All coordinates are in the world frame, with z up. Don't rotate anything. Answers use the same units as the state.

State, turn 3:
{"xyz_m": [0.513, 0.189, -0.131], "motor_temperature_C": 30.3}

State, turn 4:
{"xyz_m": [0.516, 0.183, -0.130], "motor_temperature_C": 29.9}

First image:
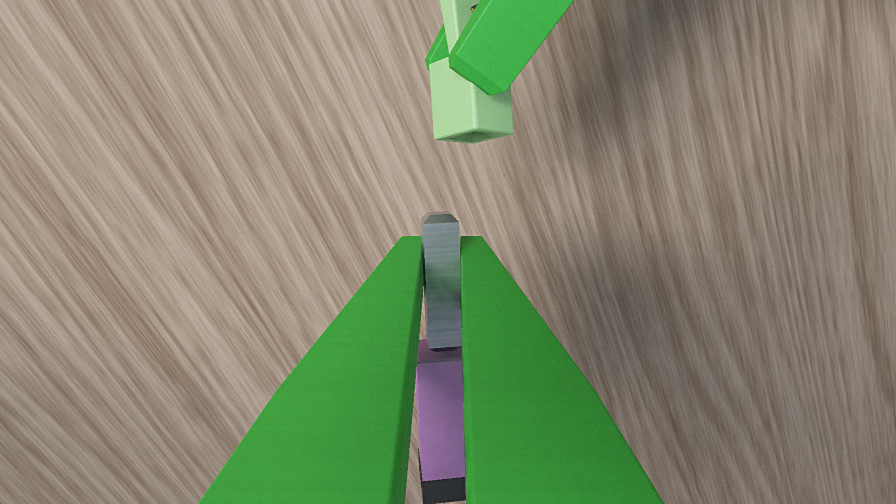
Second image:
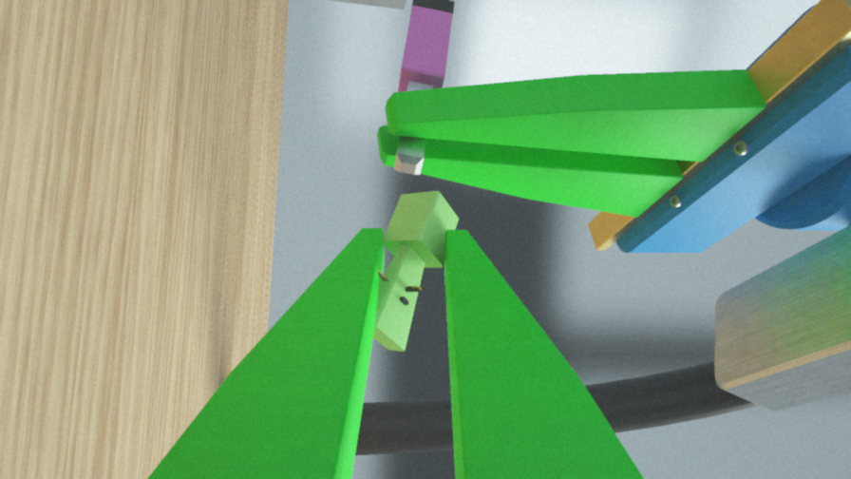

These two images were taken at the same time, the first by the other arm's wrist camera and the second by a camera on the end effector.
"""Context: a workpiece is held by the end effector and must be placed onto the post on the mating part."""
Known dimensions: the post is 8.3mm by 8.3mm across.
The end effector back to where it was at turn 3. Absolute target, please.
[0.513, 0.189, -0.131]
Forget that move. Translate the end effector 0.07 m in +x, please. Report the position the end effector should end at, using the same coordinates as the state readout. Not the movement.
[0.586, 0.183, -0.130]
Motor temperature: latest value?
29.9 C
